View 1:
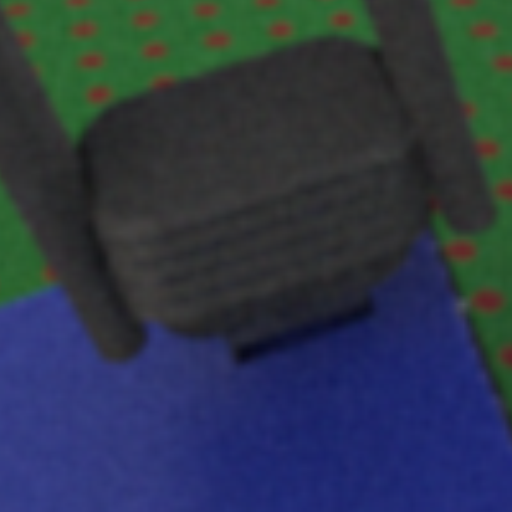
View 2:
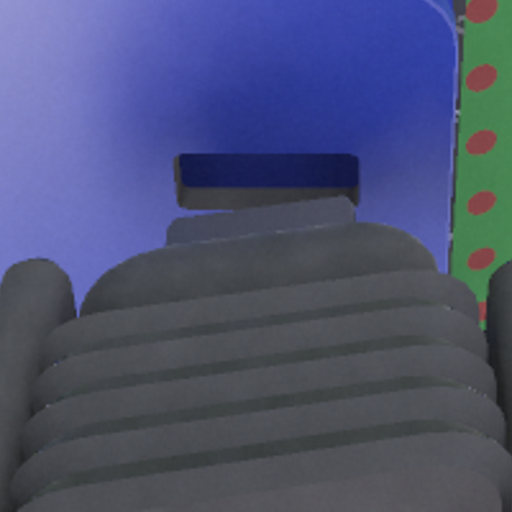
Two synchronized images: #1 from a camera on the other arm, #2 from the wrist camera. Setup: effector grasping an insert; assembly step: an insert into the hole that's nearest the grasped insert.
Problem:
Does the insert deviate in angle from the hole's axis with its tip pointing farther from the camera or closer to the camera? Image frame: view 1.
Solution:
farther

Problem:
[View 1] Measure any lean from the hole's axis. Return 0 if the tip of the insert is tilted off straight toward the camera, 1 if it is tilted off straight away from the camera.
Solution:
1

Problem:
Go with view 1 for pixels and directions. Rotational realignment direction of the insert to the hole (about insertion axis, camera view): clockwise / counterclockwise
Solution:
clockwise

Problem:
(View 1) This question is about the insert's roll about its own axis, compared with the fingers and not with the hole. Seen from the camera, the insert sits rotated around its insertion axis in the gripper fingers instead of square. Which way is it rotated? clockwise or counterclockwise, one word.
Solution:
counterclockwise

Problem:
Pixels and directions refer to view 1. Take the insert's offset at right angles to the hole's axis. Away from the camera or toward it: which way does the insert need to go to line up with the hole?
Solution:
away

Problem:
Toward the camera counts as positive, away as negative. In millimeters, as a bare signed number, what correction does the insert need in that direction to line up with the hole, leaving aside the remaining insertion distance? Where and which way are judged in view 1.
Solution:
-2.3

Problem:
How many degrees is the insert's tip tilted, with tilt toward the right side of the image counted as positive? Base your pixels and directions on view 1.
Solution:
-6°

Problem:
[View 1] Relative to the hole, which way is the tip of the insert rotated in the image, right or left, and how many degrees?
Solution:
Left, 6 degrees
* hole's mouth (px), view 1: (300, 321)
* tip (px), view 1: (291, 307)
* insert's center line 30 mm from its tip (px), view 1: (249, 163)
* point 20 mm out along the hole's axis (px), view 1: (259, 231)
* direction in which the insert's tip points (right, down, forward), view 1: [0.23, 0.76, 0.61]
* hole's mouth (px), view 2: (267, 182)
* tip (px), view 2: (263, 230)
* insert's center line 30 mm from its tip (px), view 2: (270, 491)
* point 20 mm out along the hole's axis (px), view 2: (252, 325)
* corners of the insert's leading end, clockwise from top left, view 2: (171, 218), (348, 195), (352, 240), (180, 264)
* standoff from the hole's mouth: 5.4 mm
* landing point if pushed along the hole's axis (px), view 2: (267, 195)
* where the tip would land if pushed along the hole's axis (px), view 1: (302, 331)
